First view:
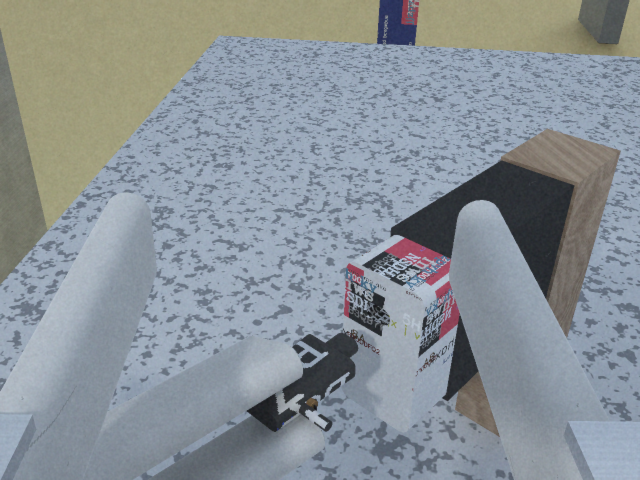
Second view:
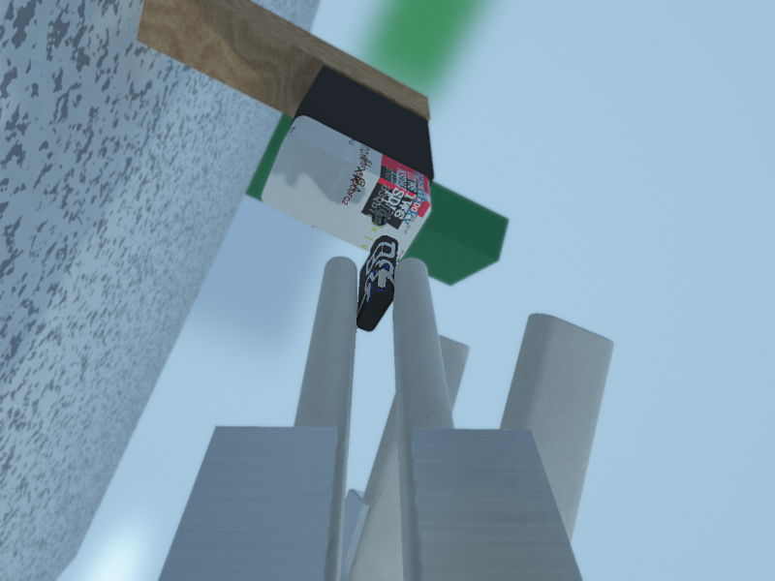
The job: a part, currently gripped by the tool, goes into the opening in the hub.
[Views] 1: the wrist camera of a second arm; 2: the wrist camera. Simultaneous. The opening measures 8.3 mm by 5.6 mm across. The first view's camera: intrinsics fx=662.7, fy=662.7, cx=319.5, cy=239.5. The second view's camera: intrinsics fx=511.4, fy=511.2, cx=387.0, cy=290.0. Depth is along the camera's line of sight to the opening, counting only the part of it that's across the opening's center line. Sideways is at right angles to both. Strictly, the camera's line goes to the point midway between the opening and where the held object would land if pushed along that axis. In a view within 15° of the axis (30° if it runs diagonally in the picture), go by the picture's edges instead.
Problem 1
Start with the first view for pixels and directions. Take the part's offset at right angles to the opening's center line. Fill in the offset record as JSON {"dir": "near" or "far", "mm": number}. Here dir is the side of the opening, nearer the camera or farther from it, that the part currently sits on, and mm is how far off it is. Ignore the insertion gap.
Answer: {"dir": "near", "mm": 2.4}
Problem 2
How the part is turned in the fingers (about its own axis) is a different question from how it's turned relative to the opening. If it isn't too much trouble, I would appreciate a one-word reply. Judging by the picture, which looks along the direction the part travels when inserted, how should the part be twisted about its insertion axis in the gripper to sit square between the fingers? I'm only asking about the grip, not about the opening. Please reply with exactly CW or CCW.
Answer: CCW
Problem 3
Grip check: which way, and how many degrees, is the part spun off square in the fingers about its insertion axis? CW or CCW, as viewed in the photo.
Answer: CW 25°
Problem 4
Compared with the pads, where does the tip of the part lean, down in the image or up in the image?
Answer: up
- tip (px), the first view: [348, 342]
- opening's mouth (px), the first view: [377, 315]
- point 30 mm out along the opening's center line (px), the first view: [302, 369]
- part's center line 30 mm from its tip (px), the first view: [264, 404]
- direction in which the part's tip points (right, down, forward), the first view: [0.68, -0.38, 0.63]
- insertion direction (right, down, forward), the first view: [0.67, -0.38, 0.63]
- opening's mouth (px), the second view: [381, 215]
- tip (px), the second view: [379, 246]
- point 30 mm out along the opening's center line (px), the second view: [377, 265]
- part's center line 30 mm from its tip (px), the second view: [375, 305]
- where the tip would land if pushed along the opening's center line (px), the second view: [381, 223]
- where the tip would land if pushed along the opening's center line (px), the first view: [384, 315]
